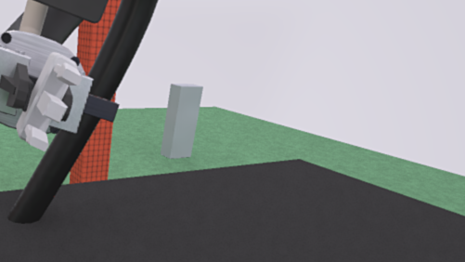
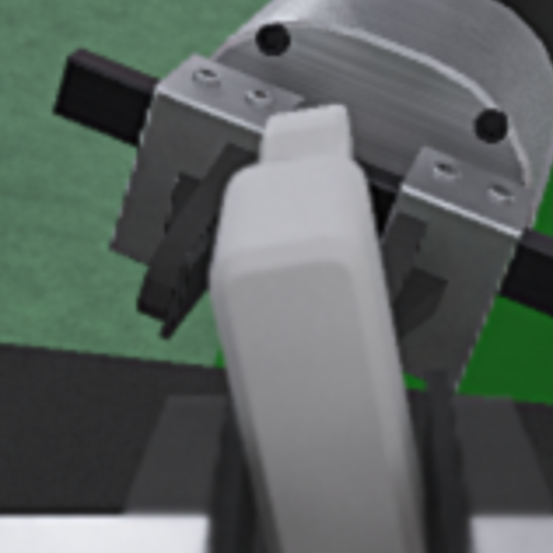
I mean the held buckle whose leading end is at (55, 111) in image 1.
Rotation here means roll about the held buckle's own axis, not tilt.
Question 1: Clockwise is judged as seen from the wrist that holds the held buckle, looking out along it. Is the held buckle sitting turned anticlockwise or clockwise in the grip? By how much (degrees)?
anticlockwise, 10 degrees
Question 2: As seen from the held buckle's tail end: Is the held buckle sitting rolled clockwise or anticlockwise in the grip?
anticlockwise
